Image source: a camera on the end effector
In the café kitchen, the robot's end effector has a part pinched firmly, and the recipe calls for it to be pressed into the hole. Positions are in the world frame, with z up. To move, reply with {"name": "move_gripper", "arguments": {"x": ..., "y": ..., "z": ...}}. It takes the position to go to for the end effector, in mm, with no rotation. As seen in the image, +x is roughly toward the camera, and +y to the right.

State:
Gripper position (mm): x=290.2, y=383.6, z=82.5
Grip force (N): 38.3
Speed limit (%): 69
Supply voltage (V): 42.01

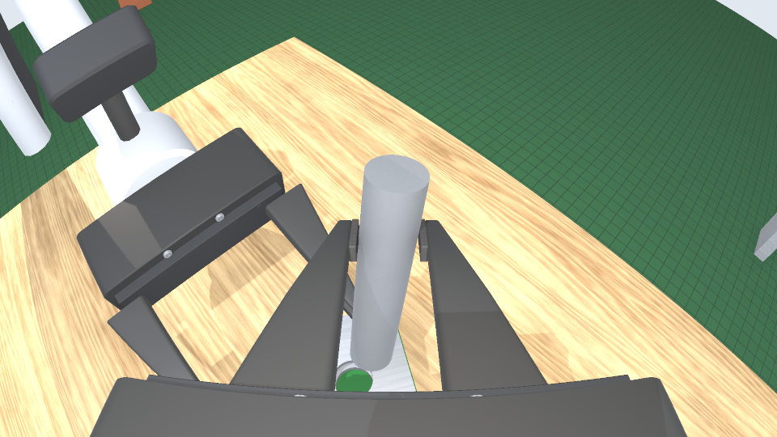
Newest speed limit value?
69%
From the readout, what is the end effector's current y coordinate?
383.6 mm
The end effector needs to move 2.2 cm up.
{"name": "move_gripper", "arguments": {"x": 290.2, "y": 383.6, "z": 104.5}}
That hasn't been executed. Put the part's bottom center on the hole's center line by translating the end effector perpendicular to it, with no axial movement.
{"name": "move_gripper", "arguments": {"x": 296.3, "y": 372.2, "z": 82.5}}
